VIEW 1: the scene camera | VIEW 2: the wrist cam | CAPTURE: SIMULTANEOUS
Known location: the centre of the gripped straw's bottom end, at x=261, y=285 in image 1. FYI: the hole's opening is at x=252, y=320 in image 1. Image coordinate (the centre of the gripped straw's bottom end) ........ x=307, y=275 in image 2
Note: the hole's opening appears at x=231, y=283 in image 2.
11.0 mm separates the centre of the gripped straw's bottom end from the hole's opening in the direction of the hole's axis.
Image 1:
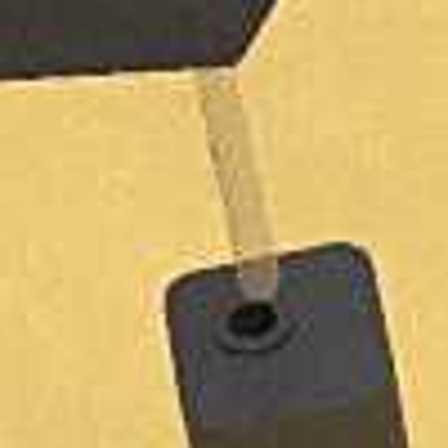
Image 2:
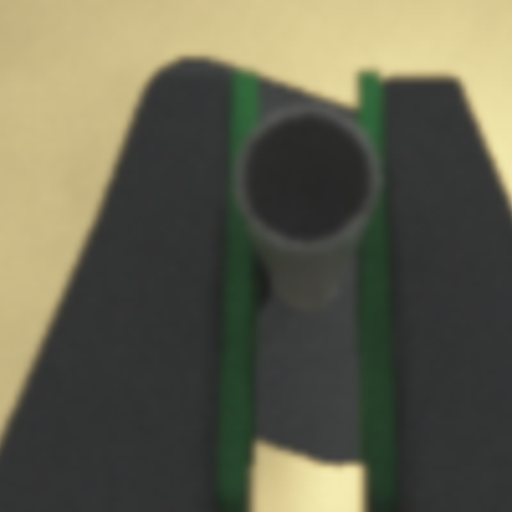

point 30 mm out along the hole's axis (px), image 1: x=217, y=151
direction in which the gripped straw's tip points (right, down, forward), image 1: [0.07, 0.74, 0.67]
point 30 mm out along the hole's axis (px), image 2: x=234, y=267
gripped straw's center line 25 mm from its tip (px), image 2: x=307, y=258
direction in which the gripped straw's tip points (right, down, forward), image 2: [0.00, 0.17, 0.99]
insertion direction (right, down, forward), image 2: [-0.04, 0.16, 0.99]
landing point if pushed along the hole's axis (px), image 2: x=301, y=280
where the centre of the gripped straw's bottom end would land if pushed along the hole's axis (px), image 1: x=273, y=346
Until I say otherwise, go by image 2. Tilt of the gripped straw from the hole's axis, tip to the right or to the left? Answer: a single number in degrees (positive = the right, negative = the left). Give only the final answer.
2
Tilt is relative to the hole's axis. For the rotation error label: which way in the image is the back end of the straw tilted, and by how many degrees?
Left, 2°
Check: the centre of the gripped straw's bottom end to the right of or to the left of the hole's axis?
right
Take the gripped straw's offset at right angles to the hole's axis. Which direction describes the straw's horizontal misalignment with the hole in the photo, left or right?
Right
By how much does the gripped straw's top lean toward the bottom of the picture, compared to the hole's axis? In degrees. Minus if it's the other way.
0
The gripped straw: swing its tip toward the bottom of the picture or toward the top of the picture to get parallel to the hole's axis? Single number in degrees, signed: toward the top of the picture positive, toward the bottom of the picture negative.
0
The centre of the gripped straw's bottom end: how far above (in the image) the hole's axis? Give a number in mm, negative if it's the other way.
0.2
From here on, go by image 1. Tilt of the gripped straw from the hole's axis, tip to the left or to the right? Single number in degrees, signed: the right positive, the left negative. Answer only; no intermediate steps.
1
